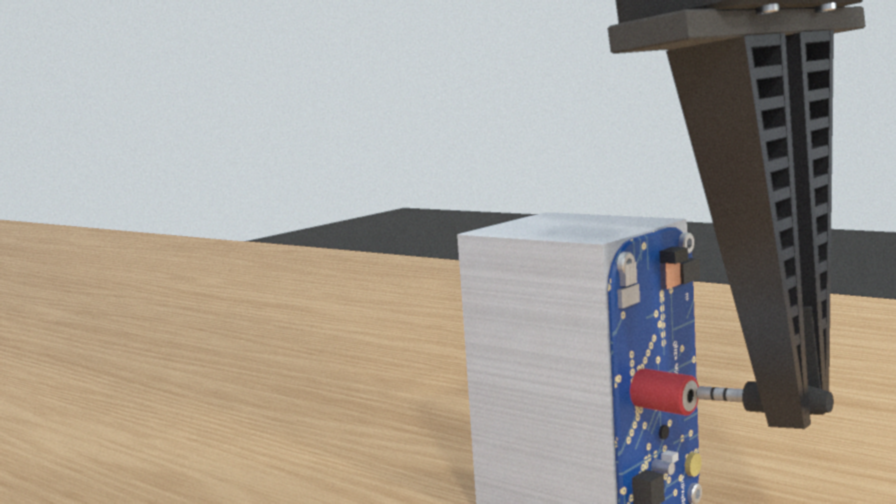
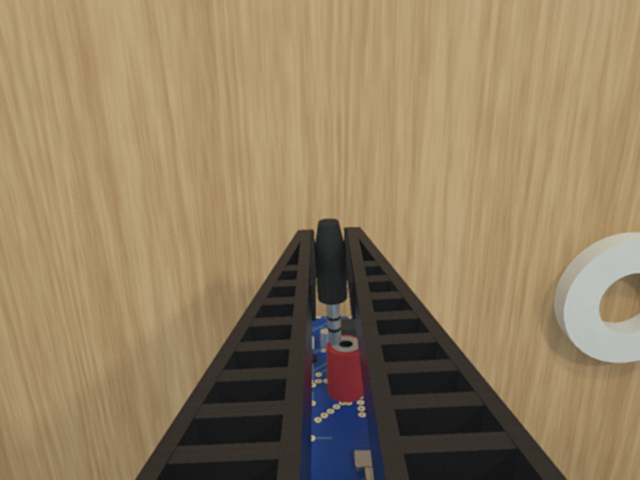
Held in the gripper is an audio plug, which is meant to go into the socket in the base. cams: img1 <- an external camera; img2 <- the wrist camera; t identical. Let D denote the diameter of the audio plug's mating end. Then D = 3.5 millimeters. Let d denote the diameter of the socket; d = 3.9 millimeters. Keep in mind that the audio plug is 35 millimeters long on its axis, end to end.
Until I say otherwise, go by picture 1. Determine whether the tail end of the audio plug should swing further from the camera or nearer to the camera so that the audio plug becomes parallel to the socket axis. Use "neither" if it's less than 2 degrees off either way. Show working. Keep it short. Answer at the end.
If it were straight, the audio plug would be seen about 62° from end-on
It's seen about 63° from end-on
Its tail end leans 63 - 62 = 1° further from the camera, so its tip points nearer to the camera
Answer: neither

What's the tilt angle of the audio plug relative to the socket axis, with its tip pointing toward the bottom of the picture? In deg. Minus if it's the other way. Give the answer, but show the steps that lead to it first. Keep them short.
Tip at x=698, y=392
30 mm back along its center line: x=810, y=400
If it were straight, that would be at x=808, y=410
The difference has a component of 10.0 px toward the top of the picture
At about 4.11 px/mm, that's 10.0 / 4.11 = 2.4 mm
Its tail end leans asin(2.4 / 30) = 5° that way, so its tip points toward the bottom of the picture
Answer: 5

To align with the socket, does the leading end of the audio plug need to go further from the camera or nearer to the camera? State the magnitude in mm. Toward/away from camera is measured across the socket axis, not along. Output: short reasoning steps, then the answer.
Picture 1: tip at x=698, y=392, socket at x=690, y=395
Picture 2: tip at x=335, y=342, socket at x=345, y=344
Let g be the gap along the axis, d the offset away from picture 1's camera, and s the offset downward in picture 1
s ≈ -1.2 mm
In picture 1 it looks 1.9 mm out along the axis: 0.88 g + 0.47 d = 1.9
In picture 2 it looks -2.9 mm across the axis (right is positive): -0.95 d + 0.3 s = -2.9
Solving: g = 0.7 mm, d = 2.7 mm
Answer: nearer, 2.7 mm

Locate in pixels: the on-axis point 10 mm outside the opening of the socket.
x=725, y=401

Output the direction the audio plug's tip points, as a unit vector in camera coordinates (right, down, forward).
[-0.76, 0.02, 0.64]

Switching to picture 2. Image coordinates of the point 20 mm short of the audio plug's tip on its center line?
x=331, y=276

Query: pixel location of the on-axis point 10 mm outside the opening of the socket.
x=345, y=310

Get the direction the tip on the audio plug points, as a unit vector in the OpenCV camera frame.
[0.06, 0.92, 0.39]

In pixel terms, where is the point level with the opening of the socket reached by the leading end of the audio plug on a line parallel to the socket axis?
x=335, y=344

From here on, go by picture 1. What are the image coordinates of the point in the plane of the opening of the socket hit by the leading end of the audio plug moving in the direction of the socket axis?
x=695, y=392
